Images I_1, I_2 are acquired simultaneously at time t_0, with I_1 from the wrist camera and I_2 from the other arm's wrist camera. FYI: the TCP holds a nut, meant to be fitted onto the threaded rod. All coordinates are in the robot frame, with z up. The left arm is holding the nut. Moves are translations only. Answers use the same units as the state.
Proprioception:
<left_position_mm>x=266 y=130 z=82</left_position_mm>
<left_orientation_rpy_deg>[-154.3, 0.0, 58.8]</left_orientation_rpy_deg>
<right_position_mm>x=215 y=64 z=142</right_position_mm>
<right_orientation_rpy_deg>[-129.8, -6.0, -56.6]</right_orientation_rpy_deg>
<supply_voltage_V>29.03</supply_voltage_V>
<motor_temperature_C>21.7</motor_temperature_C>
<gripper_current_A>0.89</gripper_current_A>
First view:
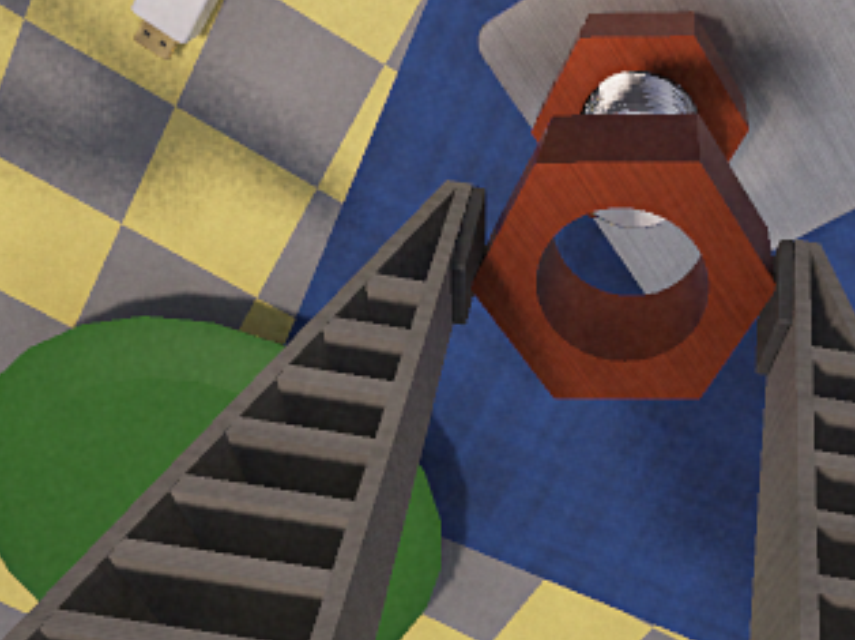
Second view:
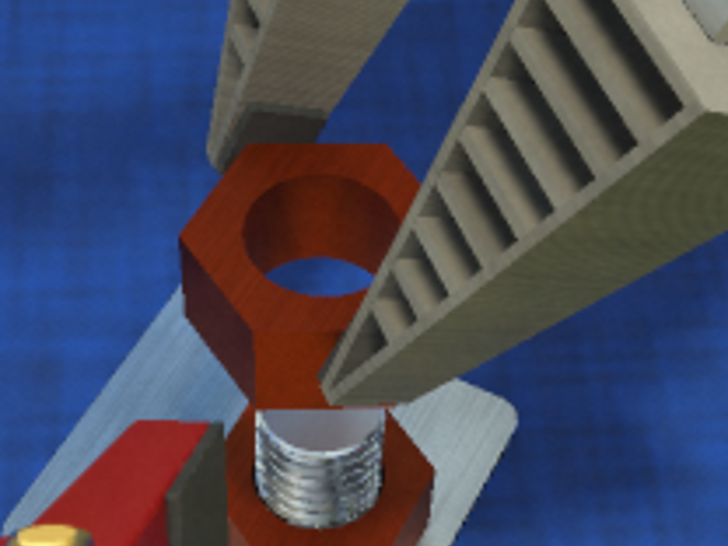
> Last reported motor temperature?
21.7 C
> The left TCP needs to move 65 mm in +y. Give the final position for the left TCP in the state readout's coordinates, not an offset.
x=266 y=195 z=82
